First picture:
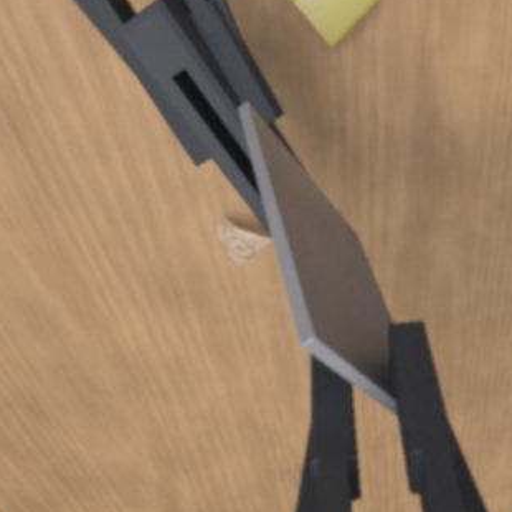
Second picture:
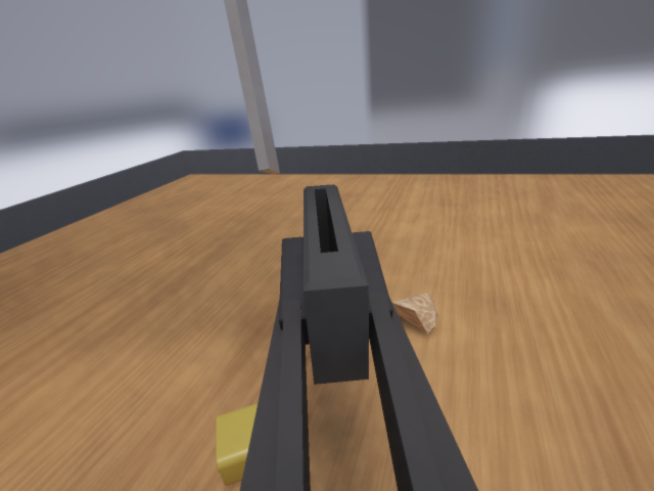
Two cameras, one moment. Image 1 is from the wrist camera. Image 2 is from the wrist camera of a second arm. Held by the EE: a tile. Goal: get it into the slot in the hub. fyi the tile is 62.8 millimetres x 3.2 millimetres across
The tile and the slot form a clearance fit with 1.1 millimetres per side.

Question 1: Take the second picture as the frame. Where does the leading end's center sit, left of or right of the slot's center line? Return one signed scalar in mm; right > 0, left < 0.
-19

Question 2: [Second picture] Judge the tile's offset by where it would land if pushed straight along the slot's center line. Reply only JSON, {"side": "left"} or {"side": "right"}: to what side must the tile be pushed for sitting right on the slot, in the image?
{"side": "right"}

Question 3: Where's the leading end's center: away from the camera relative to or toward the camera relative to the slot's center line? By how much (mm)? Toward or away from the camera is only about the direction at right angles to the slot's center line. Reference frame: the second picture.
11 mm away

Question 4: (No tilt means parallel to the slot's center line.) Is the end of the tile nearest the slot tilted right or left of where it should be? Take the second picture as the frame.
right

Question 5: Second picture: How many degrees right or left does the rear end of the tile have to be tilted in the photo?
4.4° right.

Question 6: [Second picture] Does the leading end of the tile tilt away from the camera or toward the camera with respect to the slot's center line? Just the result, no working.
toward

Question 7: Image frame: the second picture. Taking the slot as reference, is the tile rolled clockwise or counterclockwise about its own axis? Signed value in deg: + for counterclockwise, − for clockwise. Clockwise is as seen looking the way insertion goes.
3.2

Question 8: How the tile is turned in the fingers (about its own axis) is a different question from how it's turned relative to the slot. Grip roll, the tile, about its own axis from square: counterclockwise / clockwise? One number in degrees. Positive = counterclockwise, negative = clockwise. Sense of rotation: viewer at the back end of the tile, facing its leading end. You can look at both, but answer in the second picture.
27.5
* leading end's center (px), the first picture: (305, 179)
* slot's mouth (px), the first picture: (243, 163)
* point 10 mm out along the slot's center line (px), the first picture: (240, 175)
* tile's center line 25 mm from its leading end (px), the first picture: (323, 228)
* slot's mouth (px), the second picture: (323, 213)
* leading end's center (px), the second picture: (271, 172)
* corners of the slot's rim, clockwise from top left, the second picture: (314, 189), (325, 188), (338, 251), (320, 253)
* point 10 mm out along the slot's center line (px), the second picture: (322, 188)
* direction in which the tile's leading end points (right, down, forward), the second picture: [0.16, 0.96, 0.21]
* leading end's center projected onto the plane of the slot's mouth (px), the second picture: (276, 208)
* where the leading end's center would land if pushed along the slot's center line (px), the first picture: (306, 160)
